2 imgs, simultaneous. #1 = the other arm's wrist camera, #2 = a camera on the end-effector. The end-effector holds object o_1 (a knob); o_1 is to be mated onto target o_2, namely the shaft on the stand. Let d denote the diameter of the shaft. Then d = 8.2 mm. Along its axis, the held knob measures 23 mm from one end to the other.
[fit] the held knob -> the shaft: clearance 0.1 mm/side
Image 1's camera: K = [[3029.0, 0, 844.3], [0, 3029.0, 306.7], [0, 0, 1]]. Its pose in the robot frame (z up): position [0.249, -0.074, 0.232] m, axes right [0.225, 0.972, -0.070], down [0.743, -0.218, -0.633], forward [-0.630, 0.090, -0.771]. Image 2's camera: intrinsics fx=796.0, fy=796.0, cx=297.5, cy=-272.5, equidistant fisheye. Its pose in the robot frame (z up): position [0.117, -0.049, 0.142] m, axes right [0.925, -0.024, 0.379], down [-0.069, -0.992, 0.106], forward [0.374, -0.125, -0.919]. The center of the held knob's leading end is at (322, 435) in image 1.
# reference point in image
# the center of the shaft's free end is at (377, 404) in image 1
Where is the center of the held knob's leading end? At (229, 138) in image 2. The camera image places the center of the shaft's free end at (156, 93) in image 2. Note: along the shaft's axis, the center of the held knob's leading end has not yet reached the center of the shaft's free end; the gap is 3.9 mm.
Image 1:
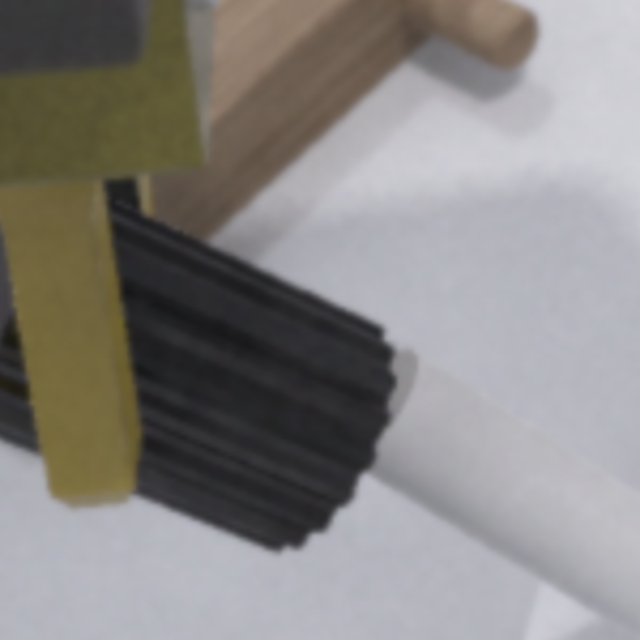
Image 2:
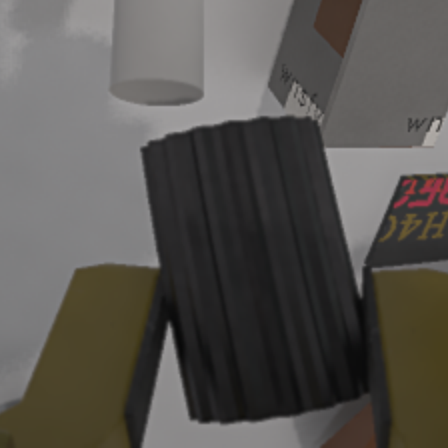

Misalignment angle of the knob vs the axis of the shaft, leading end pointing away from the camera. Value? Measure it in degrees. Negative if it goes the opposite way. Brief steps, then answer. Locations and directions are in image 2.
If it were straight, the knob would be seen about 76° from end-on
It's seen about 79° from end-on
Its back end leans 79 - 76 = 3° farther from the camera, so its leading end points closer to the camera
=> -3

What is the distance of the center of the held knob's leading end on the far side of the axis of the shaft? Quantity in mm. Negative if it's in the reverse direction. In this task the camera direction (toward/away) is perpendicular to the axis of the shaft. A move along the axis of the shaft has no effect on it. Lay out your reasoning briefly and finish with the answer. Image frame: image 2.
Image 2: leading end at (229, 138), shaft at (156, 93)
Image 1: leading end at (322, 435), shaft at (377, 404)
Let g be the gap along the axis, d the offset away from image 2's camera, and s the offset to the right in image 2
s ≈ 6.2 mm
In image 2 it looks 3.8 mm out along the axis: 0.96 g + 0.29 d - 0.01 s = 3.8
In image 1 it looks 3.3 mm across the axis (down is positive): 0.87 d + 0.5 s = 3.3
Solving: g = 4.0 mm, d = 0.2 mm
=> 0.2

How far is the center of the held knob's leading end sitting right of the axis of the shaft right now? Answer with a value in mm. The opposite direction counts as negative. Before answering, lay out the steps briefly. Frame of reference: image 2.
Leading end at (229, 138), shaft at (156, 93)
Gap along the axis ≈ 3.9 mm
Pushed straight on, it lands at (228, 95)
Its miss has a component of 72.2 px right
Scale that way ≈ 11.66 px/mm
Offset = 72.2 / 11.66 = 6.2 mm
=> 6.2
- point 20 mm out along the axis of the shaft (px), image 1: (109, 237)
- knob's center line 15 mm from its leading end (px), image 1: (106, 340)
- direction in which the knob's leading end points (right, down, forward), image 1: [0.73, 0.39, 0.56]
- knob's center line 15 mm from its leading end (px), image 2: (264, 308)
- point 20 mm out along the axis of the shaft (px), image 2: (155, 322)
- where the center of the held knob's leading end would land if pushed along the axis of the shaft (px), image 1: (373, 467)
